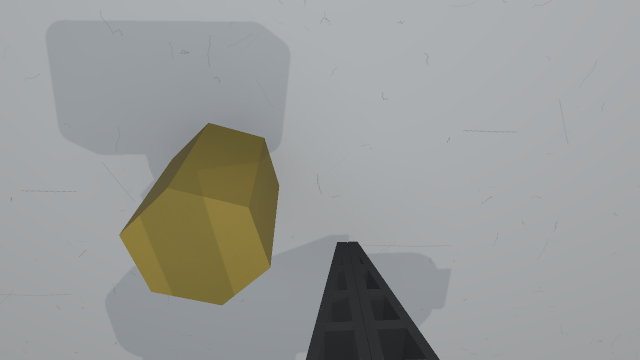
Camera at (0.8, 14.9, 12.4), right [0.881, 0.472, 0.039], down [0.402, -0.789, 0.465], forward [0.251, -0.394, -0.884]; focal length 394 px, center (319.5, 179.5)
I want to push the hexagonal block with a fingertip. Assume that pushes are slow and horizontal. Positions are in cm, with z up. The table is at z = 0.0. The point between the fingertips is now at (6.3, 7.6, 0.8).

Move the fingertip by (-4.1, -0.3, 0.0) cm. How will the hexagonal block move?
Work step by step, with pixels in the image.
The push goes from (347, 250) to (240, 215).
In the image, it goes mostly left.
The center of mass is at (214, 205). Projected to the push's height, it's at (223, 183).
The push's line passes below the center of mass.
Pushing left, below the center of mass, turns it clockwise.
Answer: It slides, and turns clockwise by about 30° (seen from above).
